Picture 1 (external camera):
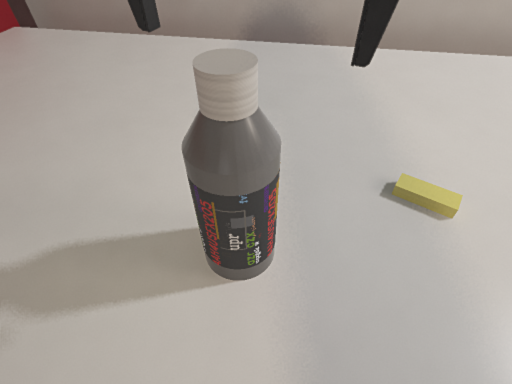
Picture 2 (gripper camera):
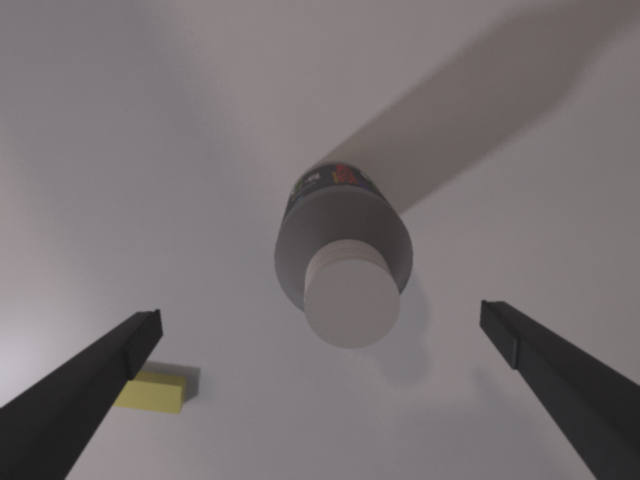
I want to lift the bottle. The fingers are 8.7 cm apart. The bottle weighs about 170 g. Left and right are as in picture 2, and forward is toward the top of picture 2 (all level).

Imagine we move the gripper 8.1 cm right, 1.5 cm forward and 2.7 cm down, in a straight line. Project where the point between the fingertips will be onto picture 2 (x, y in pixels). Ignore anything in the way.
[572, 237]

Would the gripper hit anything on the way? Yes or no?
Yes
